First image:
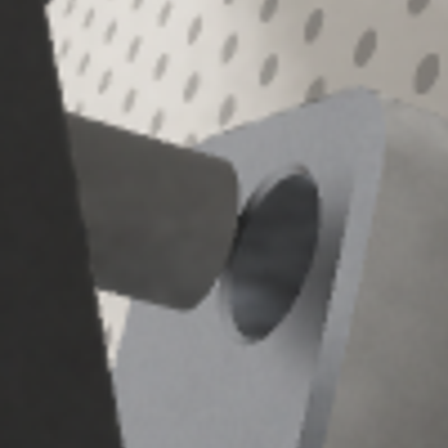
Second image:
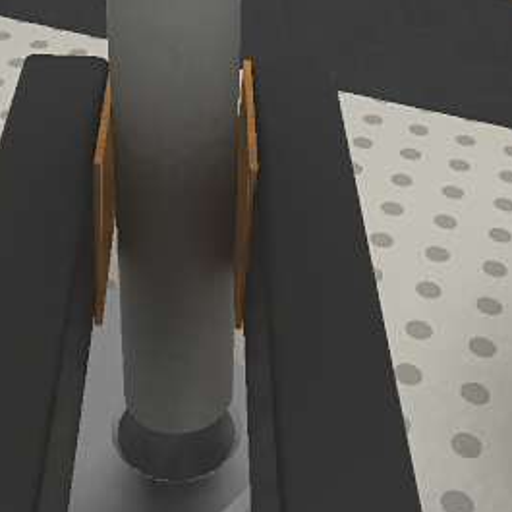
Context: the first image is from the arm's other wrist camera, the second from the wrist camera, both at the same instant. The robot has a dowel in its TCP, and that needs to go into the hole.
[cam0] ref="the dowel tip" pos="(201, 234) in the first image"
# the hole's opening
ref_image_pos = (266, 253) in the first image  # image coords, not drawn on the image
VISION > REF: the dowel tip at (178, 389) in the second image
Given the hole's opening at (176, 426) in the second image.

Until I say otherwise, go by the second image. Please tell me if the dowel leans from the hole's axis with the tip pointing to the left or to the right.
Right
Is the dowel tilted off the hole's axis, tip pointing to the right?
Yes
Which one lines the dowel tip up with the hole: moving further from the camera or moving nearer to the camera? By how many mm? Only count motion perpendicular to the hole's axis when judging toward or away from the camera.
0.3 mm further
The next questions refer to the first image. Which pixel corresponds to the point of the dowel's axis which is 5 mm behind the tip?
(150, 220)
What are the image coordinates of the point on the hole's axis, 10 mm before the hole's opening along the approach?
(169, 222)
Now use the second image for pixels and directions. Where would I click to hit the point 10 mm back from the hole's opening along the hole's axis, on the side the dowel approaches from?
(180, 369)
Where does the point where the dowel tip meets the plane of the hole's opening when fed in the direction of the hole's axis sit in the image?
(176, 428)
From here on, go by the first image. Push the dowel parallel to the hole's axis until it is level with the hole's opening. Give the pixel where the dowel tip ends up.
(267, 255)
